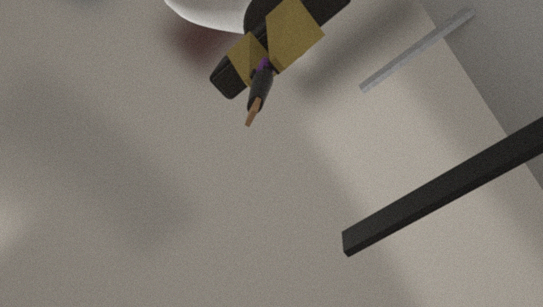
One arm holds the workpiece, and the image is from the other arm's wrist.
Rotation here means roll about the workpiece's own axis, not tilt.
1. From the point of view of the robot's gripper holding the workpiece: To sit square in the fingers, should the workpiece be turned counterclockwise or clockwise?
counterclockwise
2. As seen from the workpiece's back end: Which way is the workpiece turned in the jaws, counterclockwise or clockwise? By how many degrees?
clockwise, 22°
